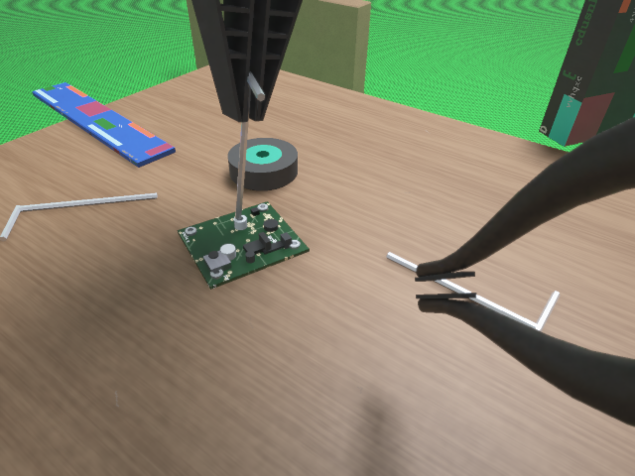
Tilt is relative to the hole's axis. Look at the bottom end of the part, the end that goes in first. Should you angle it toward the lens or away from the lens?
away
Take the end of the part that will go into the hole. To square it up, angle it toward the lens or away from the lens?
Away from the lens
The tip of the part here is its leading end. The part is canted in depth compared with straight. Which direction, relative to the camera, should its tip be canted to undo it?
Away from the camera
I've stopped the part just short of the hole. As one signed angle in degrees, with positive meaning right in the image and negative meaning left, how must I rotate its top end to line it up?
-9°
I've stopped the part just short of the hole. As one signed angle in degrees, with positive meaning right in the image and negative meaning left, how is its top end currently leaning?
9°
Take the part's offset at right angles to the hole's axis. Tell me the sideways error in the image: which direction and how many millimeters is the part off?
Left, 1.0 mm
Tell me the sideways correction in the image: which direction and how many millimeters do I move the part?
Right, 1.0 mm
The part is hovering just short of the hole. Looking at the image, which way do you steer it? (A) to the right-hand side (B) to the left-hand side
A
